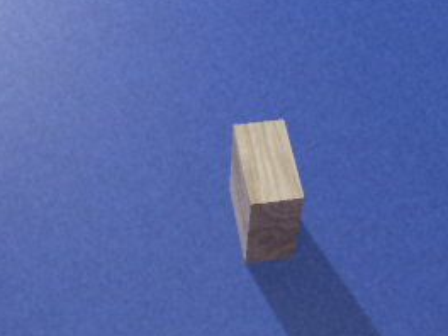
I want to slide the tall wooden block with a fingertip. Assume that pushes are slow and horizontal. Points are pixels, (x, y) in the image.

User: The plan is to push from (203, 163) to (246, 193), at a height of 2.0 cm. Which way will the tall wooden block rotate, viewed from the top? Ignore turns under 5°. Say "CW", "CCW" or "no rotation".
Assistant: CW
